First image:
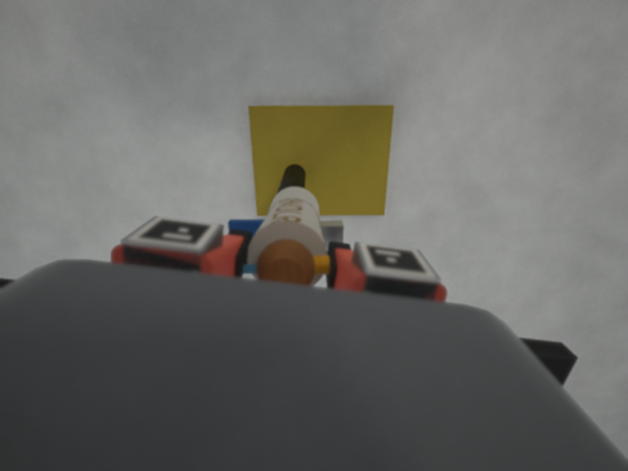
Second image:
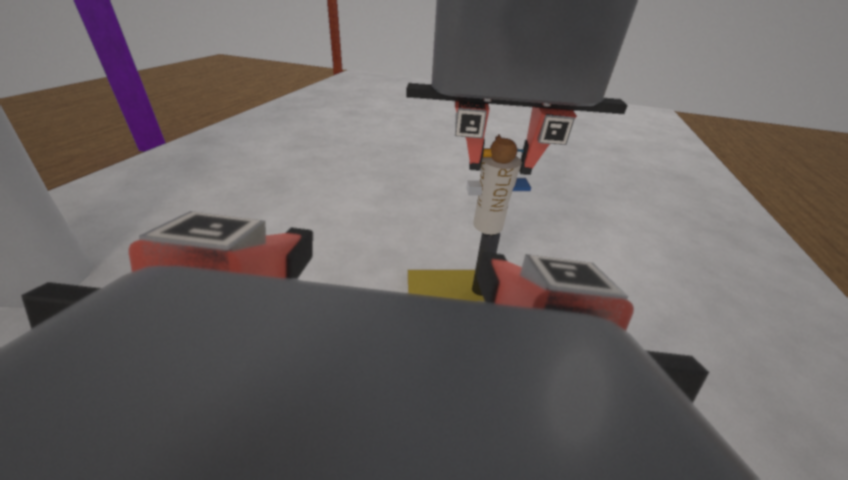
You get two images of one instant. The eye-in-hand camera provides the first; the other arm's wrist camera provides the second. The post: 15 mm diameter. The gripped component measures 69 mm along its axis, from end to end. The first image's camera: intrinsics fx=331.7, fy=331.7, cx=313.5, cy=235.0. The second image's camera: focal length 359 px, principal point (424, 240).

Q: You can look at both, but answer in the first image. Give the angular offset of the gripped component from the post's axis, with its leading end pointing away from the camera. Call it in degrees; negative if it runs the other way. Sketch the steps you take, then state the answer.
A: If it were straight, the gripped component would be seen about 20° from end-on
It's seen about 17° from end-on
Its back end leans 20 - 17 = 3° toward the camera, so its leading end points away from the camera
So: 3
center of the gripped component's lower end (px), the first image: (295, 210)
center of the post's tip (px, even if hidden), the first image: (288, 206)
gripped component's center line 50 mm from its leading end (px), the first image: (288, 251)
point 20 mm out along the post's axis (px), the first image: (285, 220)
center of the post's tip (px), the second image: (491, 231)
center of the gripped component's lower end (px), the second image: (488, 225)
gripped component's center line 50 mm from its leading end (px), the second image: (499, 167)
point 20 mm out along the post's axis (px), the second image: (495, 209)
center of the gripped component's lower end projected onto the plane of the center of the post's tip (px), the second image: (487, 231)
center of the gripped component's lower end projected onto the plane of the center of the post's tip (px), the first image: (295, 206)
